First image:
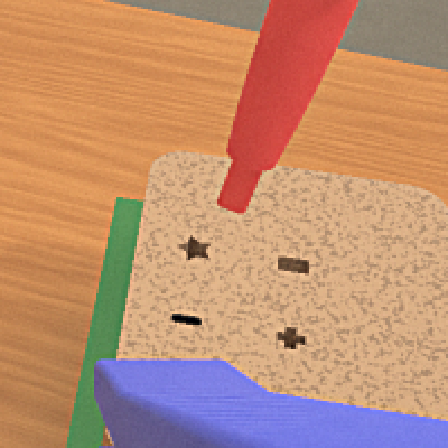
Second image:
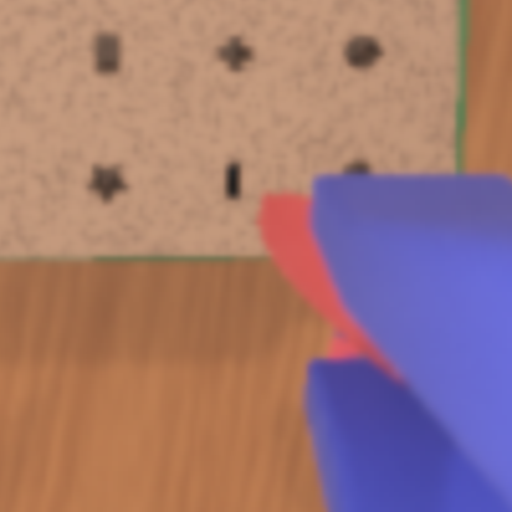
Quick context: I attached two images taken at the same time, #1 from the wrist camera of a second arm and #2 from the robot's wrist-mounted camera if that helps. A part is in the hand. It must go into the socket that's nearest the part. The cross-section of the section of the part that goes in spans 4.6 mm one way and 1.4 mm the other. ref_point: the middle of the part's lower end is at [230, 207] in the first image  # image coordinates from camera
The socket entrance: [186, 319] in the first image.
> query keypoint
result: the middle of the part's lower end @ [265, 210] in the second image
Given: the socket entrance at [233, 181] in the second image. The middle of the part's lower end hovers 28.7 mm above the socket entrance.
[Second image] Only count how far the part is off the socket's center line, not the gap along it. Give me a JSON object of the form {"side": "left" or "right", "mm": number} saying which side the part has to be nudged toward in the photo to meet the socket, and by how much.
{"side": "left", "mm": 1}
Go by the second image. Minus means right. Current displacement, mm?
-1 mm
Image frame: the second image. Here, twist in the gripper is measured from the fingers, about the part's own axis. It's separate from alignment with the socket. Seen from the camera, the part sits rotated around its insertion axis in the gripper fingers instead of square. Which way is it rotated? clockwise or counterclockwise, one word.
clockwise
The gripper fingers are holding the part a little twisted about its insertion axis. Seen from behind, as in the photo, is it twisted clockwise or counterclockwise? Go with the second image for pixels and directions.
Clockwise
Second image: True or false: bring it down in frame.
True
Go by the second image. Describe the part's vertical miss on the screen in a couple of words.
Too far up
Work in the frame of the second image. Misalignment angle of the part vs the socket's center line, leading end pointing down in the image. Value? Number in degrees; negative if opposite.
5
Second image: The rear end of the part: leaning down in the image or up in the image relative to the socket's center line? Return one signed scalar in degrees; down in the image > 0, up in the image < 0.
-5
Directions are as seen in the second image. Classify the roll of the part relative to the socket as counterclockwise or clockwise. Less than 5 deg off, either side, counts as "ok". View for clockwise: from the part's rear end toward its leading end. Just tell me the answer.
clockwise
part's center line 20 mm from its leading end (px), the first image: [267, 114]
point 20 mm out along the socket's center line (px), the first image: [204, 238]
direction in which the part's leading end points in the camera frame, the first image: [-0.06, 0.63, 0.77]
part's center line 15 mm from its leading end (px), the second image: [290, 229]
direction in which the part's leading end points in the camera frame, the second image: [-0.09, -0.02, 1.00]
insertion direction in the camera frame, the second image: [-0.02, -0.11, 0.99]
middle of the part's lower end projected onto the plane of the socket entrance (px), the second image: [241, 161]
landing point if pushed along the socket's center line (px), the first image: [202, 327]
